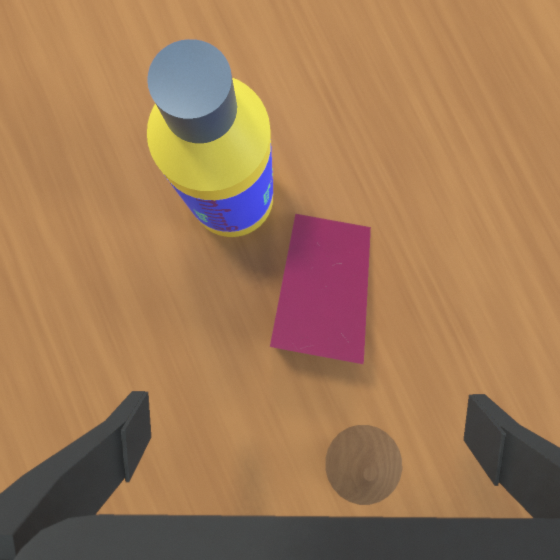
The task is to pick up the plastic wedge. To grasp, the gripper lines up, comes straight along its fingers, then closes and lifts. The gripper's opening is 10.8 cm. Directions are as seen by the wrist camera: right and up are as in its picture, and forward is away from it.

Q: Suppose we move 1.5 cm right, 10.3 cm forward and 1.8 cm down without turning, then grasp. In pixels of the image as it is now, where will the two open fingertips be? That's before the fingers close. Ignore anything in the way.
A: [228, 391] and [415, 392]

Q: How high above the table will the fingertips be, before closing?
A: 0.9 cm

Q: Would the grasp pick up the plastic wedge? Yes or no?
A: No

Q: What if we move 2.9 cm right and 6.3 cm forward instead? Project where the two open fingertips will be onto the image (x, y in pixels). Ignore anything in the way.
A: [247, 374] and [469, 376]

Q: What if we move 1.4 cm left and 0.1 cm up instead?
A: [109, 411] and [425, 414]

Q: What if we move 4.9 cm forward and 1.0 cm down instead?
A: [182, 403] and [419, 406]

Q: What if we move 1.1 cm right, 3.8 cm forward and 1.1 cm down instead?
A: [202, 413] and [453, 415]
